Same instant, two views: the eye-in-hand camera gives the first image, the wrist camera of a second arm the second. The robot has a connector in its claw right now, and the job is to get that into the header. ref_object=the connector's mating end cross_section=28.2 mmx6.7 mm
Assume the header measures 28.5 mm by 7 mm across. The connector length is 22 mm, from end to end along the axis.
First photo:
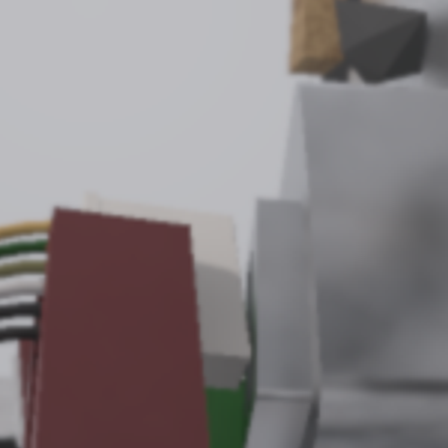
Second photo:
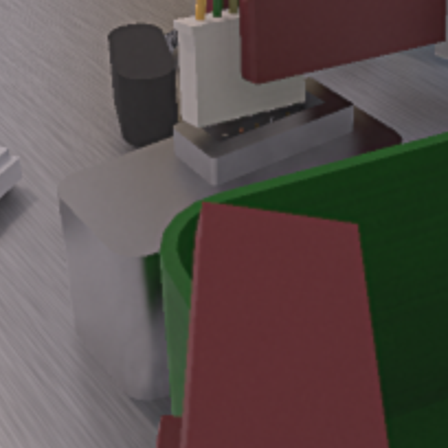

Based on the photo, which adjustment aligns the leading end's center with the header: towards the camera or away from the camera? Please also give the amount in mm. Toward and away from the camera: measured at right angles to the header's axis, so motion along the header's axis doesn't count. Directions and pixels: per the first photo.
2.4 mm towards
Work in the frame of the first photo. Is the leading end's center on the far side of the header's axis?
Yes
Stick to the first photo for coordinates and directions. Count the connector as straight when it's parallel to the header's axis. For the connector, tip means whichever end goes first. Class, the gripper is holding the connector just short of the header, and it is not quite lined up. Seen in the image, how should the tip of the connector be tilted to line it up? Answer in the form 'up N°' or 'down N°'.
up 2°
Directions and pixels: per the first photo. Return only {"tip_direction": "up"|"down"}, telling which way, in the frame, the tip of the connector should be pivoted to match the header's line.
{"tip_direction": "up"}
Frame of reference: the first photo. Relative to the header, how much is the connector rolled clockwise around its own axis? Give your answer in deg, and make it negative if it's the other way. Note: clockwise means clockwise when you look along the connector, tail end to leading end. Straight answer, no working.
0
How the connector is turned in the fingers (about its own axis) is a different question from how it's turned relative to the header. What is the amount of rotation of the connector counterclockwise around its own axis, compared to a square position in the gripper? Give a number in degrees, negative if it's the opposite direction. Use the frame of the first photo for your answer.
0
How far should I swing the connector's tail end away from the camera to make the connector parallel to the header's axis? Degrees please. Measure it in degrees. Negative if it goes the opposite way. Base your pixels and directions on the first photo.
+11
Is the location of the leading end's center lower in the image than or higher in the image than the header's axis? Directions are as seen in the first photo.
Higher
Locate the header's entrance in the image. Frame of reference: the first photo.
(250, 327)
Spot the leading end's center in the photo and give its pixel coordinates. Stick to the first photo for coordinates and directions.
(236, 298)
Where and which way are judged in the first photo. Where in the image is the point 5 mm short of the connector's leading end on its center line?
(201, 294)
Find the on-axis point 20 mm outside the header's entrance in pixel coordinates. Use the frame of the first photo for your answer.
(105, 316)
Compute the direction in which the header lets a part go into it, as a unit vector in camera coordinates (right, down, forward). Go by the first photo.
[0.99, 0.07, -0.11]
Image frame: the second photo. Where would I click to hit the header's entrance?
(264, 115)
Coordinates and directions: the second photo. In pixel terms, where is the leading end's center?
(244, 111)
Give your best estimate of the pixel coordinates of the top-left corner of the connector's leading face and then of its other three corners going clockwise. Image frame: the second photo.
(181, 120), (287, 94), (304, 102), (198, 128)
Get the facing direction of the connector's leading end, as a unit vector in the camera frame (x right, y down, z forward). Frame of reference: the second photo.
[0.03, 0.96, 0.27]
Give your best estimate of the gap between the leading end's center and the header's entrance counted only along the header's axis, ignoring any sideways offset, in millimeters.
2.1
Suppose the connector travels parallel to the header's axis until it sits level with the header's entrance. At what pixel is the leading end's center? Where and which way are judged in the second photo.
(244, 119)
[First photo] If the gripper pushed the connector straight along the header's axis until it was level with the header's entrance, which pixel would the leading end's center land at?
(251, 299)
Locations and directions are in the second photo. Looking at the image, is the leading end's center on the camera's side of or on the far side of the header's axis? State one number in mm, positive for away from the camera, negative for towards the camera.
-1.6
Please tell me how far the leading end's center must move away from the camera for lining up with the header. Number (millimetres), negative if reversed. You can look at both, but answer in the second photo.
+1.6
